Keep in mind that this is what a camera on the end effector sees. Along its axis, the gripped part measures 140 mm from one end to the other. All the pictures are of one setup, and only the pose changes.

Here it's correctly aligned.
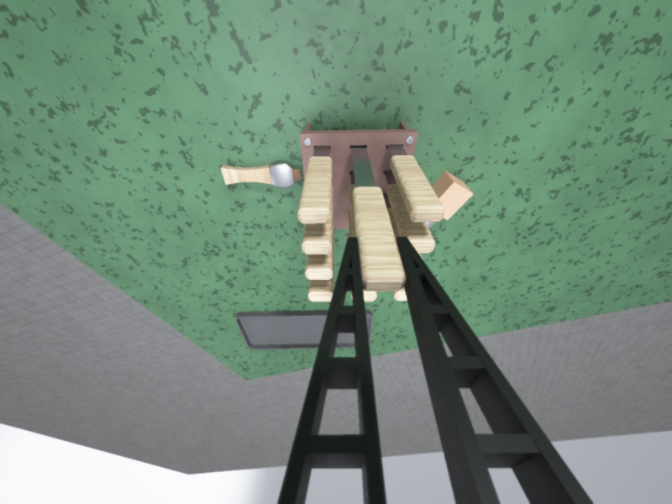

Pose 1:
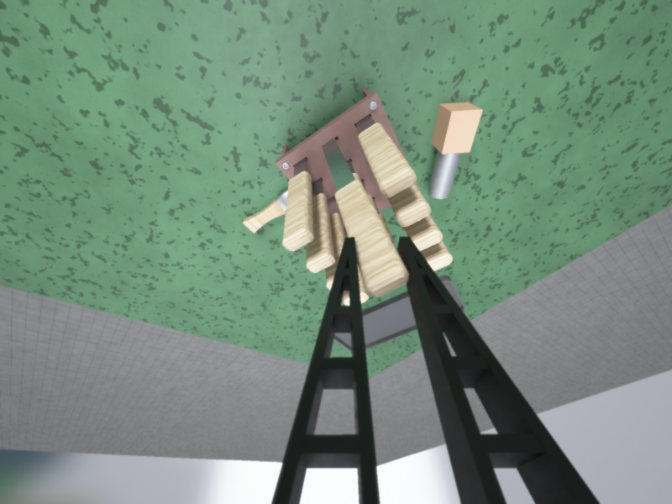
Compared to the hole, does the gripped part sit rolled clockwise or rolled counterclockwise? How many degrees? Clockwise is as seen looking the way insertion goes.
0.7 deg clockwise
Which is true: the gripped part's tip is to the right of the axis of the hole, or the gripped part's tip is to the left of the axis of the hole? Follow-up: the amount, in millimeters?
1.6 mm left
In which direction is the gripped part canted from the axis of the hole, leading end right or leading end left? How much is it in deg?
5.1 deg left
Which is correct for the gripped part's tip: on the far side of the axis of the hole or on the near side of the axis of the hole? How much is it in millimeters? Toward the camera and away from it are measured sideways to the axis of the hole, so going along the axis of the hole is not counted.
0.7 mm to the near side
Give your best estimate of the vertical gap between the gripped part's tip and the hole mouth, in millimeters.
1.2

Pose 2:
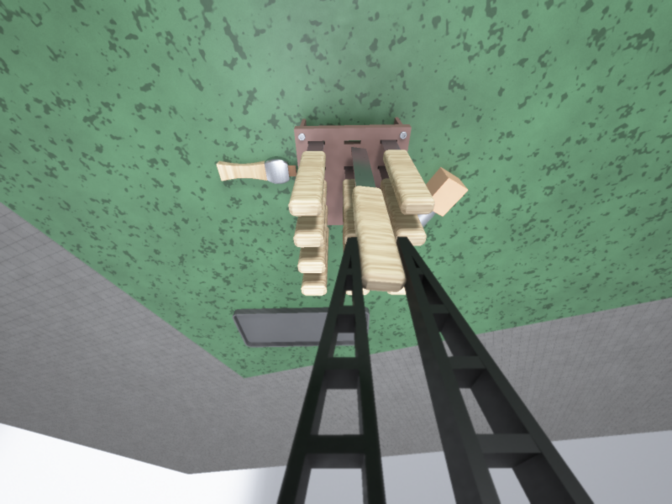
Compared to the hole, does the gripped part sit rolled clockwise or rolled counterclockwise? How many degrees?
7.6 deg clockwise
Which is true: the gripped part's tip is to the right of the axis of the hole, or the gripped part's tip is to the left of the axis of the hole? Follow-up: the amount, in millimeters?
3.9 mm right
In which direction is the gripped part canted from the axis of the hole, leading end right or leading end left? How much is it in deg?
0.0 deg
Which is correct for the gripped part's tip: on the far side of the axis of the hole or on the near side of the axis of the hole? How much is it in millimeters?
3.4 mm to the far side
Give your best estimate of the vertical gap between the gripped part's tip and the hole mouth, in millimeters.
5.7

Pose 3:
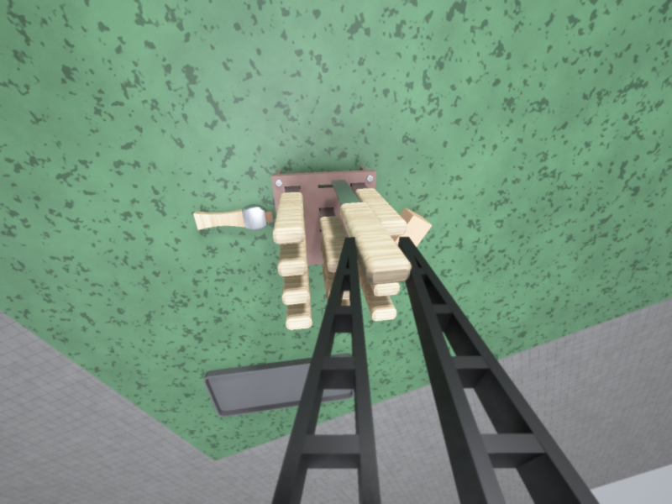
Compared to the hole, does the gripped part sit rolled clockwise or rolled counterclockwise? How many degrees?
0.6 deg counterclockwise
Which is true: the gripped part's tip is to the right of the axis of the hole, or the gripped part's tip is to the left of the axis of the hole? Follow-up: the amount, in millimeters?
9.2 mm right
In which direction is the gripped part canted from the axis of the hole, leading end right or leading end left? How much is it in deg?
0.0 deg
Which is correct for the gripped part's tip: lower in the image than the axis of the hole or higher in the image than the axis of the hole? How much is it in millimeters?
6.8 mm higher
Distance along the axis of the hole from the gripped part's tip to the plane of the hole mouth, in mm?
Hard to tell from this far: probably 1 to 25 mm. A closer look would help.

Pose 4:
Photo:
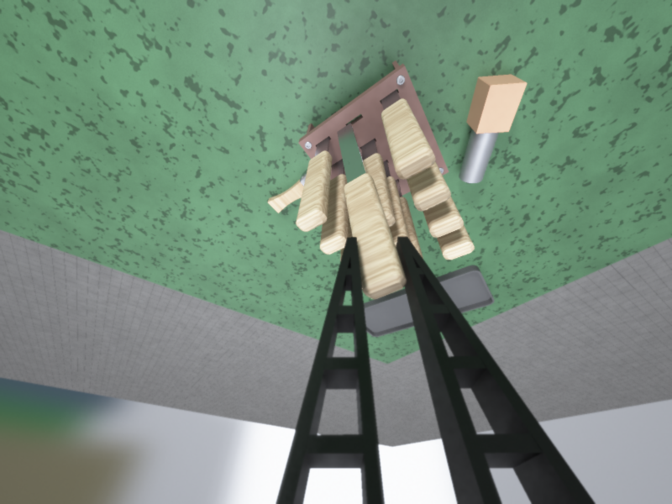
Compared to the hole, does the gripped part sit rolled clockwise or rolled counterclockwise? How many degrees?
2.1 deg clockwise
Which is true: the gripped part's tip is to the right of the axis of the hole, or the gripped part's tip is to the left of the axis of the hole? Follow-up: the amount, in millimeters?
7.5 mm left
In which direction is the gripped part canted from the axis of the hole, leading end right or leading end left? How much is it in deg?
6.7 deg left
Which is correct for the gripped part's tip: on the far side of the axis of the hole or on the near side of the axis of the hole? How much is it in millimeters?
2.9 mm to the far side
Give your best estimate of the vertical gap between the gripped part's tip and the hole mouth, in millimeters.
4.2

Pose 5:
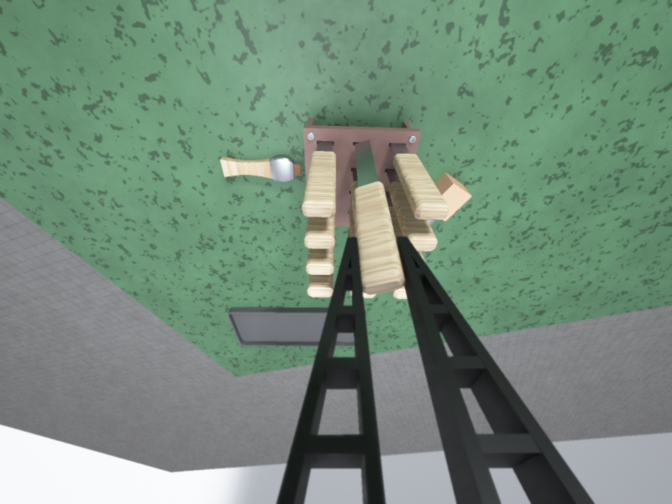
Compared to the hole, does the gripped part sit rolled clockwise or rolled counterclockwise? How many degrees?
21.5 deg counterclockwise
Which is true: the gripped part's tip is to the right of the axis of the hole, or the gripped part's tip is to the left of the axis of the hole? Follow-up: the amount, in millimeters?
0.9 mm right
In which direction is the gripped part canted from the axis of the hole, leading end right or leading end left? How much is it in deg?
1.7 deg right
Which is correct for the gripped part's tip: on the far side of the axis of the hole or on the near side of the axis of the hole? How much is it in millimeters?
2.5 mm to the near side
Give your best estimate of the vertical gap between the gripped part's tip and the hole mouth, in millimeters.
3.9

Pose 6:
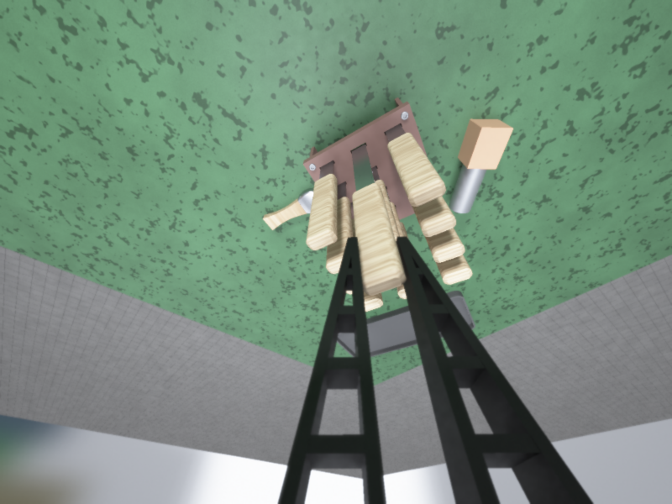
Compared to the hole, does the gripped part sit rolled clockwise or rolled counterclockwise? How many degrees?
0.0 deg
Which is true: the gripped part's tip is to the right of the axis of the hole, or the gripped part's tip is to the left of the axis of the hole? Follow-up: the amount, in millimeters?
0.1 mm left
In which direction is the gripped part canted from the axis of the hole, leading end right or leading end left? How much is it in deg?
0.3 deg left
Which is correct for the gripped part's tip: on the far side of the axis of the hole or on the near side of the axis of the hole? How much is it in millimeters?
0.1 mm to the near side
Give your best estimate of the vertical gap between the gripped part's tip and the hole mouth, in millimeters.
0.2
